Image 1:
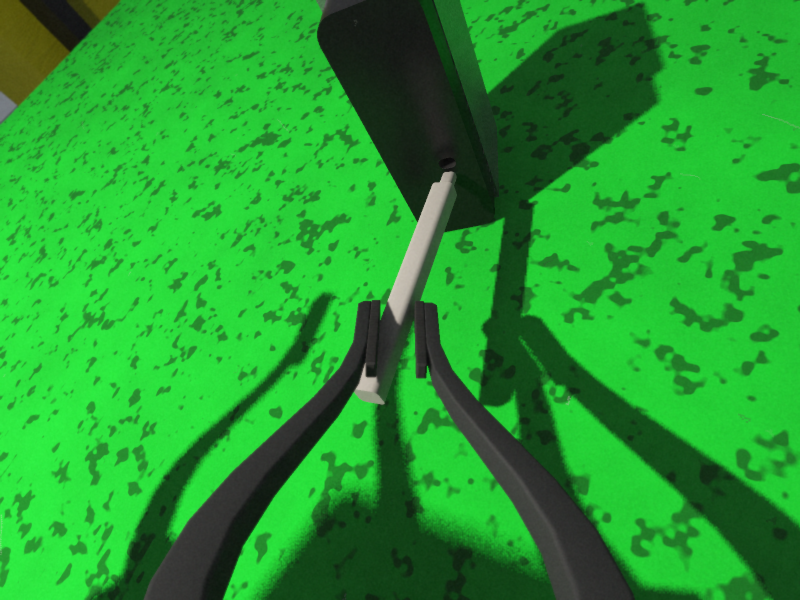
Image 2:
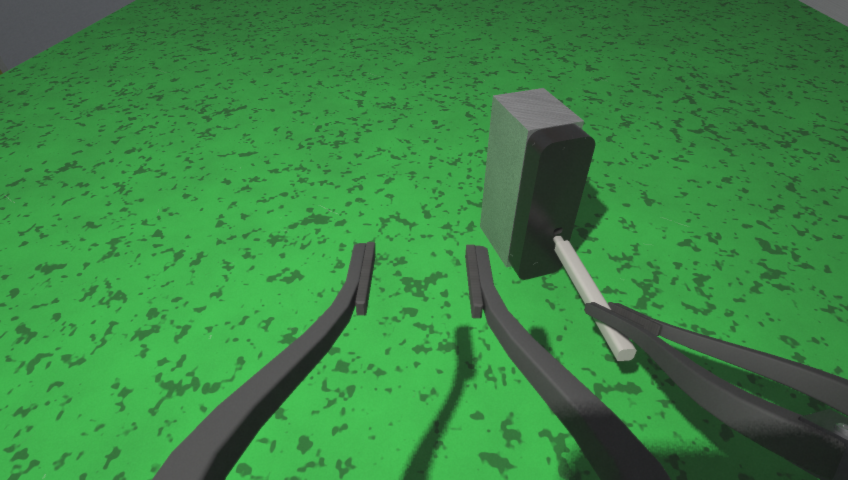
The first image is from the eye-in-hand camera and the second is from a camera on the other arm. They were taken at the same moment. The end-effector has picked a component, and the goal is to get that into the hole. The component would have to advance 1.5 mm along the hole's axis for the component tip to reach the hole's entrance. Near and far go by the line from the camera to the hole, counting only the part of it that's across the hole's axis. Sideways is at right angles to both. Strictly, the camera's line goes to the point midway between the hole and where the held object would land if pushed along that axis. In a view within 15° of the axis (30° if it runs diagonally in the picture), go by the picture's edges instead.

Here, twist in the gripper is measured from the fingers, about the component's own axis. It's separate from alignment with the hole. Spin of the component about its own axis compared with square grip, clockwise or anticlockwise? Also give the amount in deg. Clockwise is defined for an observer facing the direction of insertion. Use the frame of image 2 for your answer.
21.0° anticlockwise

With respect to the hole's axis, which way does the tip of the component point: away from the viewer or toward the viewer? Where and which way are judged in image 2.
Away

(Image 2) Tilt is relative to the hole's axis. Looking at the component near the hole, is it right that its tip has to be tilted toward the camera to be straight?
Yes

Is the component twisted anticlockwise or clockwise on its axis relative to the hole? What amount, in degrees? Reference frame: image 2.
1.9° clockwise

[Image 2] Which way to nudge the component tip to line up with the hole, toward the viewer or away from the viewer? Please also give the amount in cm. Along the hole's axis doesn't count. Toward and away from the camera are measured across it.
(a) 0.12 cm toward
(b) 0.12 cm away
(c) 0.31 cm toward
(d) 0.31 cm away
c
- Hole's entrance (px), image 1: [447, 163]
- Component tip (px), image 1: [449, 175]
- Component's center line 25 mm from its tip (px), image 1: [429, 230]
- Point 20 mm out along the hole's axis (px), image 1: [445, 209]
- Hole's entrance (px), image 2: [558, 230]
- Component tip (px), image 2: [557, 238]
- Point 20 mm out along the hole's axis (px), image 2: [578, 255]
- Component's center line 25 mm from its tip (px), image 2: [574, 267]
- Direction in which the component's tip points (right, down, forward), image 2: [-0.10, -0.58, 0.81]
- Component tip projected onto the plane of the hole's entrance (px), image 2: [556, 236]
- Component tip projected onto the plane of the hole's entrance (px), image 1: [450, 172]

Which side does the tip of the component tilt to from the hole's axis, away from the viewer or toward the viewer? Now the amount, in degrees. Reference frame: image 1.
1.8° away

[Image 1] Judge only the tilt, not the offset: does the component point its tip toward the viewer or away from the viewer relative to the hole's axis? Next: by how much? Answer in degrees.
1.8° away
